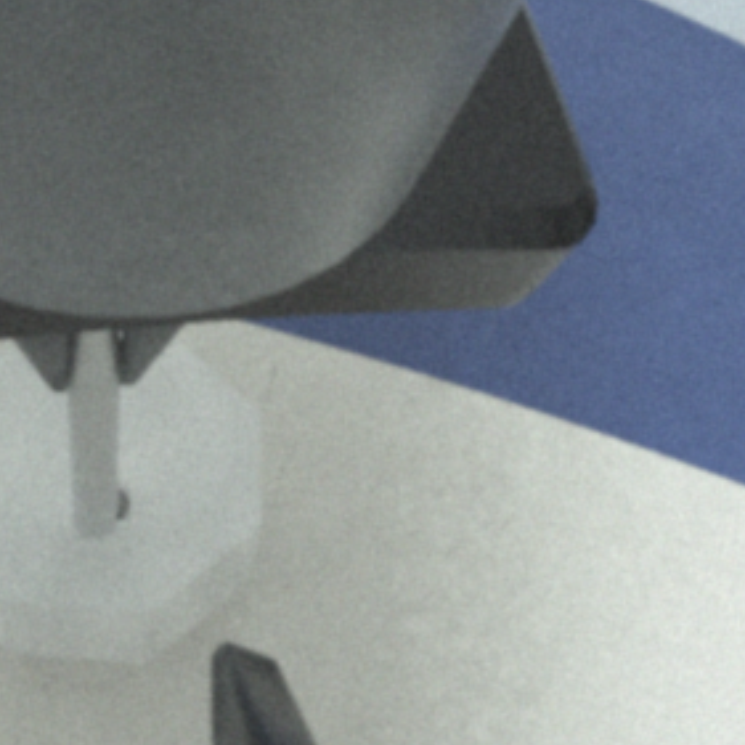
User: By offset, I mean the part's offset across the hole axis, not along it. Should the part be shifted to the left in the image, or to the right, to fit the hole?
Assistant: It should be shifted to the right.
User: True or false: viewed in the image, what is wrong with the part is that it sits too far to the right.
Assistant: False
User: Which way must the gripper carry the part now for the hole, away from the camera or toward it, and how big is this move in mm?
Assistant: Away from the camera, 12.0 mm.
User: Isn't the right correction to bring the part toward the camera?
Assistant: No
